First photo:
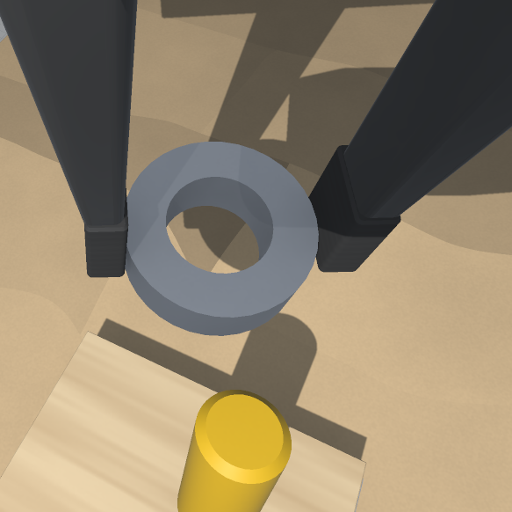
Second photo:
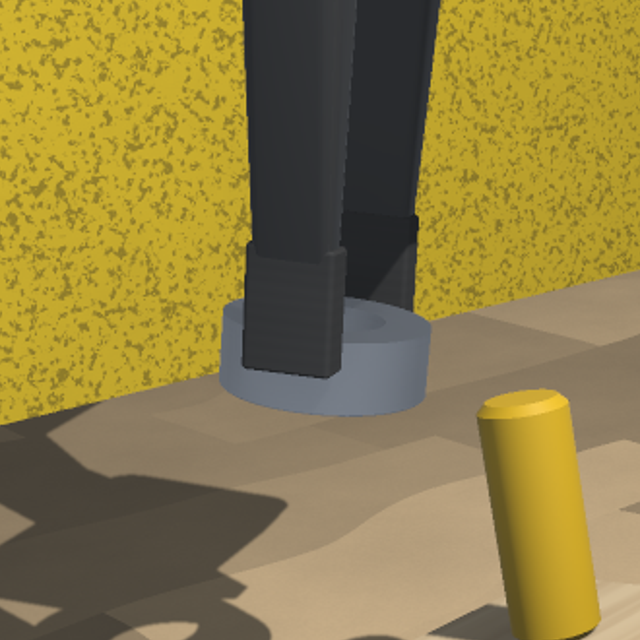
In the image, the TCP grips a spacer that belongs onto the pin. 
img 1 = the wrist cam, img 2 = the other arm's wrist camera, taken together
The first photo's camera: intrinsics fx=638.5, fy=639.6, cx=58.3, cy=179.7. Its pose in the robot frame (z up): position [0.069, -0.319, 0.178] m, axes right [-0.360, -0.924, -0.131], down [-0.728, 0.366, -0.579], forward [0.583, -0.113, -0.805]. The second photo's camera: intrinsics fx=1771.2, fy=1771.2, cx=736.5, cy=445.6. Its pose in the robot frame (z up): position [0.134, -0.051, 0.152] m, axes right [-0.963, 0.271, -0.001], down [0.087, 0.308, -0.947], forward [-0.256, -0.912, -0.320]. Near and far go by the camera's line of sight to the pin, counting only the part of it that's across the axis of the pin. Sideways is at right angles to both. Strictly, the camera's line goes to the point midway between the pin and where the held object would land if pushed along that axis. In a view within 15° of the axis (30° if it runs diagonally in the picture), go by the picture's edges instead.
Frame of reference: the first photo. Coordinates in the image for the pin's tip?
(244, 430)

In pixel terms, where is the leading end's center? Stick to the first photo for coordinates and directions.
(209, 249)

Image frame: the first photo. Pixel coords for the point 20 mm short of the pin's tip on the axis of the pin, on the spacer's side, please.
(264, 376)

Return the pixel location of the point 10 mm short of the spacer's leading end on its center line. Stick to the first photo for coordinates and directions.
(216, 229)

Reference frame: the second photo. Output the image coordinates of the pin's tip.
(520, 398)

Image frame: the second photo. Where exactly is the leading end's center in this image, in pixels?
(323, 387)

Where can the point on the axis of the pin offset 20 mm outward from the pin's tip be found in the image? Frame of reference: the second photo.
(503, 284)

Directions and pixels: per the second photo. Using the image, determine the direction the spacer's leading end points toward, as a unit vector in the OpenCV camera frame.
[-0.14, 0.95, 0.27]

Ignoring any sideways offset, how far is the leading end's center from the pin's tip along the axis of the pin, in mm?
5.6 mm

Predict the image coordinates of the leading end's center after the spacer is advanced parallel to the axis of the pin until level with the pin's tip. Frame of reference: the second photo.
(329, 418)

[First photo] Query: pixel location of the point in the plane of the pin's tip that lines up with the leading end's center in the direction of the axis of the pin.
(206, 265)

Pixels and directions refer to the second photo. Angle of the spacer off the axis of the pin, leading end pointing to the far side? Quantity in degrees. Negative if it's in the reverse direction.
5

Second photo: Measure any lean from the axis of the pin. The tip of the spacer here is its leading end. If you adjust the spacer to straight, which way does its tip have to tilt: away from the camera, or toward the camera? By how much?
Toward the camera, 5 degrees

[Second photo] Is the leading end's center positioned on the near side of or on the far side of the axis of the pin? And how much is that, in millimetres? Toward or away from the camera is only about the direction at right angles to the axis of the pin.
9.0 mm to the far side

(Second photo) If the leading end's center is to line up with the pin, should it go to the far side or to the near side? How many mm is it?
9.0 mm to the near side

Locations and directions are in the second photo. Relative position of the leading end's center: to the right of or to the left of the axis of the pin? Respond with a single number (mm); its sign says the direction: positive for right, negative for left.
-33.2

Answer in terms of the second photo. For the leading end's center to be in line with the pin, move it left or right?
right

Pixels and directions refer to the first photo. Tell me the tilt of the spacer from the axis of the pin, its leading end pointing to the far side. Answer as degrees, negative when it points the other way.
14

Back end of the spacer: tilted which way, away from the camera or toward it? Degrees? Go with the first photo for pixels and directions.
Toward the camera, 14°
